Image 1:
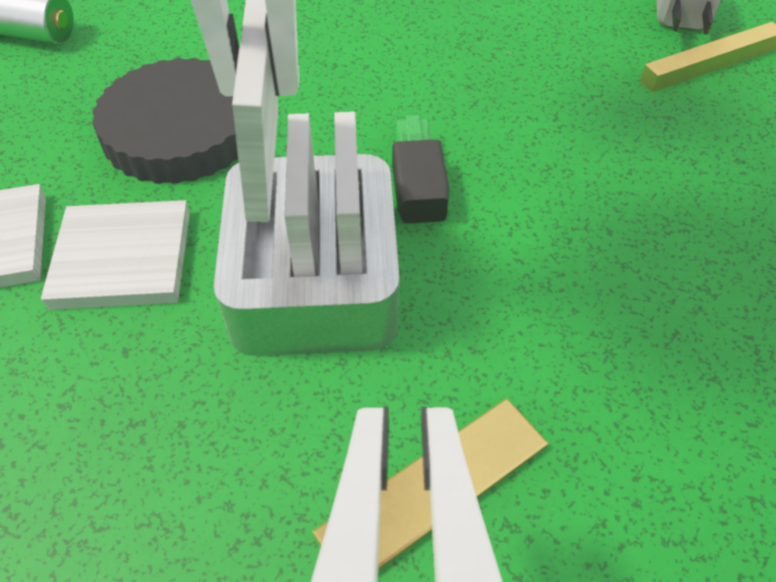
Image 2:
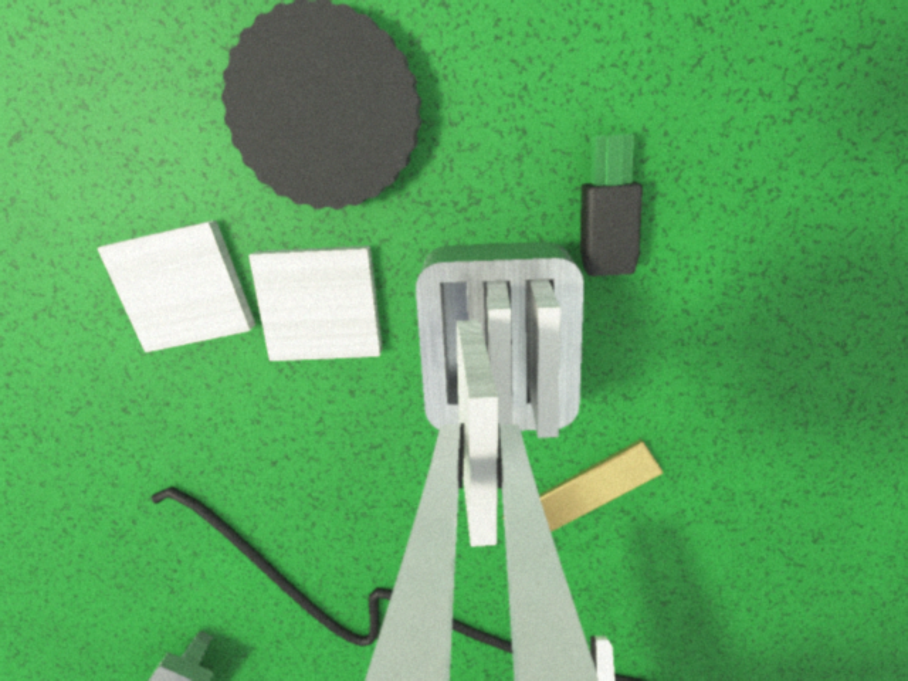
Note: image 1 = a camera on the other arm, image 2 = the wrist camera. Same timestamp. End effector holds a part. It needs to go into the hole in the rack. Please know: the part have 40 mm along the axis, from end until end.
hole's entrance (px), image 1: (260, 222)
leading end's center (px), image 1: (262, 163)
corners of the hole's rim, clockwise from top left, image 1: (250, 172), (276, 171), (271, 277), (241, 278)
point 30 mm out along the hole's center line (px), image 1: (244, 146)
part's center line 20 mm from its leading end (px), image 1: (258, 108)
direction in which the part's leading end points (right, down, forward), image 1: [-0.10, 0.54, 0.84]
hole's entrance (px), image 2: (456, 346)
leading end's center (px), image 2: (468, 385)
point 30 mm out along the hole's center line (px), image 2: (452, 388)
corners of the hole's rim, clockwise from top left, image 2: (439, 283), (466, 282), (471, 404), (447, 405)
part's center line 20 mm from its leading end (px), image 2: (475, 425)
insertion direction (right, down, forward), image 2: [0.02, -0.36, 0.93]
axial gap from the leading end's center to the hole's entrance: 25.3 mm
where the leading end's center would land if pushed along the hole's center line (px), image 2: (470, 350)
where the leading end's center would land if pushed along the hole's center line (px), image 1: (274, 225)

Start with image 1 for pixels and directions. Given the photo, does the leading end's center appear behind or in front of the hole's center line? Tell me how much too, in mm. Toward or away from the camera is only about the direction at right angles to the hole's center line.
in front, 2.4 mm

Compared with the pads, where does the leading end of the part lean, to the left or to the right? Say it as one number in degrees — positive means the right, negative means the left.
-5

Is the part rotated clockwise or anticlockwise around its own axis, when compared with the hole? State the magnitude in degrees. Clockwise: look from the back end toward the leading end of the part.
clockwise, 1 deg

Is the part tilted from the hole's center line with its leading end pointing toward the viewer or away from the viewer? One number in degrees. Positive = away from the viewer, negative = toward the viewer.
5

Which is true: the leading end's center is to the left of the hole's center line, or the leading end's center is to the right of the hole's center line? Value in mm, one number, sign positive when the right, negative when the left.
4.0

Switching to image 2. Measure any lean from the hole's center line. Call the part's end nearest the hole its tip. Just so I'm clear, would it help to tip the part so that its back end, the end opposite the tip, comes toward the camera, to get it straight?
Yes
